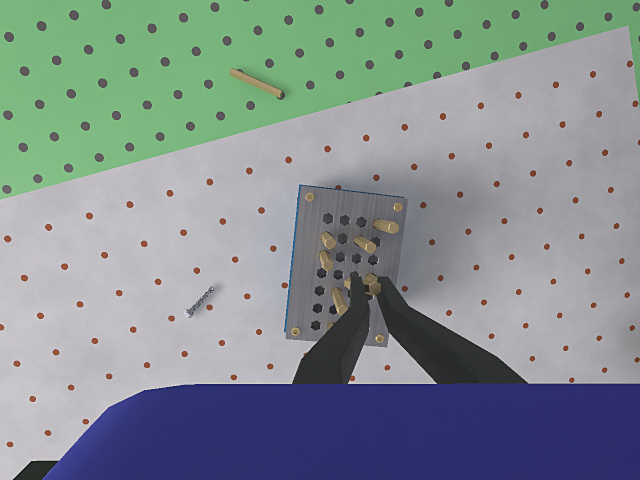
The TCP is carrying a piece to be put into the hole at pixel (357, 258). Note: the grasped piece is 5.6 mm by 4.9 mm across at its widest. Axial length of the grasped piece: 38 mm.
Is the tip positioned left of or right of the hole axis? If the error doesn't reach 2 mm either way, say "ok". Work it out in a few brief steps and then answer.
Tip at [349, 283], hole at [357, 258]
Gap along the axis ≈ 23.5 mm
Pushed straight in, it lands at [343, 273]
Its miss has a component of 13.4 px left
Scale that way ≈ 1.74 px/mm
Offset = 13.4 / 1.74 = 7.7 mm
So: left
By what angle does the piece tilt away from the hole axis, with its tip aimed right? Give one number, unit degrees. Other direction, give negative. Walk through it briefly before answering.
Tip at [349, 283]
30 mm back along its center line: [368, 287]
If it were straight, that would be at [359, 301]
The difference has a component of 8.9 px right
At about 2.48 px/mm, that's 8.9 / 2.48 = 3.6 mm
Its rear end leans asin(3.6 / 30) = 7° that way, so its tip points left
So: -7
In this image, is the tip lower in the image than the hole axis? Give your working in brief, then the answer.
Tip at [349, 283], hole at [357, 258]
Gap along the axis ≈ 23.5 mm
Pushed straight in, it lands at [343, 273]
Its miss has a component of 14.3 px down in the image
Scale that way ≈ 1.72 px/mm
Offset = 14.3 / 1.72 = 8.3 mm
So: yes
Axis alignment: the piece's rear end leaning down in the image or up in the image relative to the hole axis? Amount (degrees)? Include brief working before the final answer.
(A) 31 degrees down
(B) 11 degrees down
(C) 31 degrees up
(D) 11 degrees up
Tip at [349, 283]
30 mm back along its center line: [368, 287]
If it were straight, that would be at [359, 301]
The difference has a component of 13.8 px up in the image
At about 2.44 px/mm, that's 13.8 / 2.44 = 5.7 mm
Its rear end leans asin(5.7 / 30) = 11° that way, so its tip points down in the image
So: D
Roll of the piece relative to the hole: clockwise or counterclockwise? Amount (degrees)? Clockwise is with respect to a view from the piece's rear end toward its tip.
7 degrees counterclockwise
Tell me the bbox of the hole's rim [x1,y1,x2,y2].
[352, 253, 361, 263]
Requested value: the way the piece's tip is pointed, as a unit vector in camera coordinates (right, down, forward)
[-0.18, 0.07, 0.98]
